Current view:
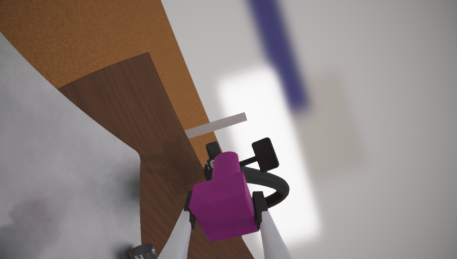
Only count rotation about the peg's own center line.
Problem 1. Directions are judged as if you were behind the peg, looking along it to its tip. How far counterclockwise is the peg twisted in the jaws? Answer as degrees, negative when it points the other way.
19
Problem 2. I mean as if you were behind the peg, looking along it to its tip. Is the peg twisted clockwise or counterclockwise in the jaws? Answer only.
Counterclockwise
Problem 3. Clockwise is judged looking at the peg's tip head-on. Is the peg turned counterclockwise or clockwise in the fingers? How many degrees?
Clockwise, 19 degrees
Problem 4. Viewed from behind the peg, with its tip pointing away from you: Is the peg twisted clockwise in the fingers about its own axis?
No
